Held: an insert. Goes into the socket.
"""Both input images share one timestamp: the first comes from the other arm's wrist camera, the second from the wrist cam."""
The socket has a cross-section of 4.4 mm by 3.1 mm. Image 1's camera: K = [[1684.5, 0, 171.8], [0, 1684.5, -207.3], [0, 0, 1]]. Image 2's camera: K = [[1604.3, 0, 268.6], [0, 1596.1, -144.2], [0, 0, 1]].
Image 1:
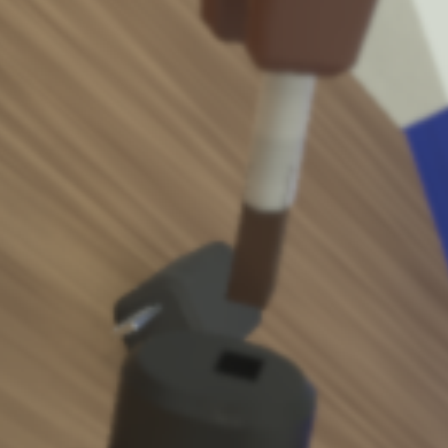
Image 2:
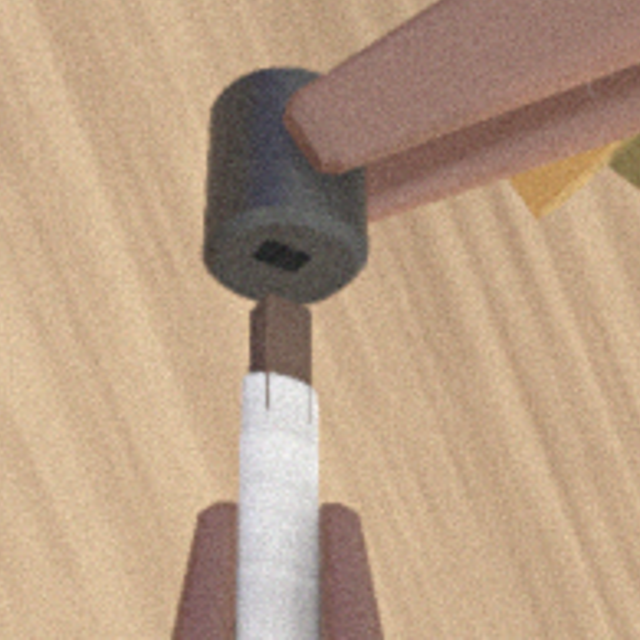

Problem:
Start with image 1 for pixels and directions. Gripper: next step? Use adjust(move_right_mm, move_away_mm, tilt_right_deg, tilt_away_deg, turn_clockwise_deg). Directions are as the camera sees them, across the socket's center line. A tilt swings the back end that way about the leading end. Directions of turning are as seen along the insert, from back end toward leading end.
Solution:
adjust(0.1, 0.0, 0, 0, 0)

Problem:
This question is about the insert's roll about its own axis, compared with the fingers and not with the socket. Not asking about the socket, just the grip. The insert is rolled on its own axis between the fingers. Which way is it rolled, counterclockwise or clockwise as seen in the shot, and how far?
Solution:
Clockwise, 31°

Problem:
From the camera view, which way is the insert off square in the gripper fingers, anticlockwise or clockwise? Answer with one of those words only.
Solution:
clockwise
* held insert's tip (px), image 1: [250, 295]
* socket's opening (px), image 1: [239, 365]
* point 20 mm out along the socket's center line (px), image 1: [288, 84]
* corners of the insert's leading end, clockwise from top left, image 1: [235, 281], [275, 291], [266, 310], [224, 300]
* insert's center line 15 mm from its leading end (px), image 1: [287, 84]
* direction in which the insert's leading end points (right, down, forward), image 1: [-0.16, 0.98, 0.06]
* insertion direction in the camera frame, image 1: [-0.17, 0.98, 0.06]
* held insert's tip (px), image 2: [280, 309]
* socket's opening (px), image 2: [281, 256]
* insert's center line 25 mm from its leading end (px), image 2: [277, 624]
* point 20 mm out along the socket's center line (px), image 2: [279, 486]
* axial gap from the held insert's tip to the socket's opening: 5.0 mm
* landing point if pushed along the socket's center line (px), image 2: [281, 257]
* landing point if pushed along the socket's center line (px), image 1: [238, 365]
